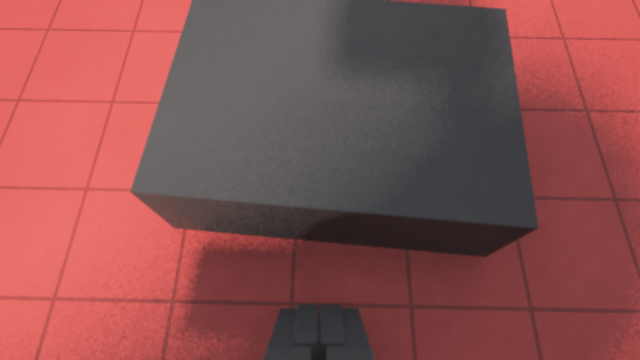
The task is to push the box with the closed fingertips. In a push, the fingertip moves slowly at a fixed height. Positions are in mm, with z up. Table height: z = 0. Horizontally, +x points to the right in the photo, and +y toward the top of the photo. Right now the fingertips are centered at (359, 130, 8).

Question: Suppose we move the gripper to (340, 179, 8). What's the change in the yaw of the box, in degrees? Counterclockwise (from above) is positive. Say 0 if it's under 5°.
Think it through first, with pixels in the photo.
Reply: The push goes from (319, 324) to (265, 175).
In the photo, it goes mostly up.
The center of mass is at (338, 119). Projected to the push's height, it's at (336, 133).
The push's line passes left of the center of mass.
Pushing up, left of the center of mass, turns it clockwise.
Answer: -18

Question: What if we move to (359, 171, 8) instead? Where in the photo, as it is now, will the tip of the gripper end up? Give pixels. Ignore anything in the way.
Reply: (319, 196)

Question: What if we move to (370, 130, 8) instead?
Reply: (354, 324)
